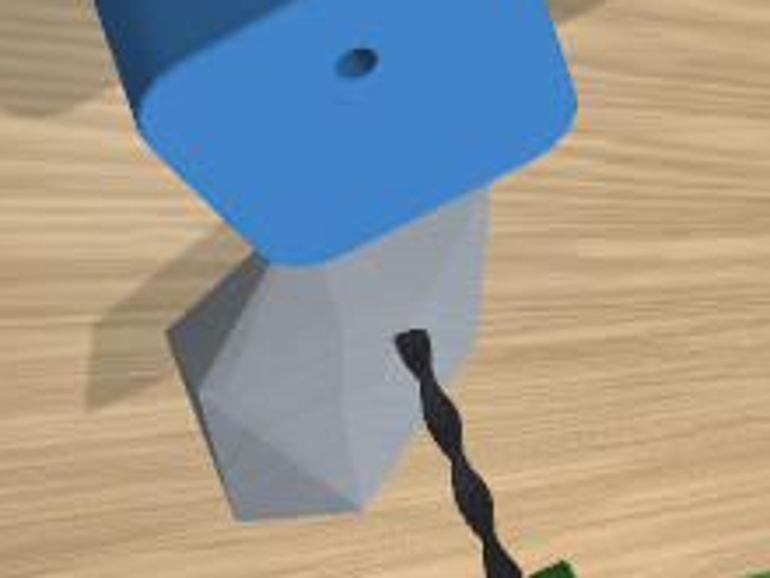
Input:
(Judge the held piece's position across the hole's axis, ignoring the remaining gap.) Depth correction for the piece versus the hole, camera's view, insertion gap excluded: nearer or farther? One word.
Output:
farther
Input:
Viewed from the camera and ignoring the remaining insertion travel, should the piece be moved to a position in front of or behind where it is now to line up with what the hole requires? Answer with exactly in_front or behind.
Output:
behind
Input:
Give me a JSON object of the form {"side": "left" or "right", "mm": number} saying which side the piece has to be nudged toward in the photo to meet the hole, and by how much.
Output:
{"side": "right", "mm": 5.6}
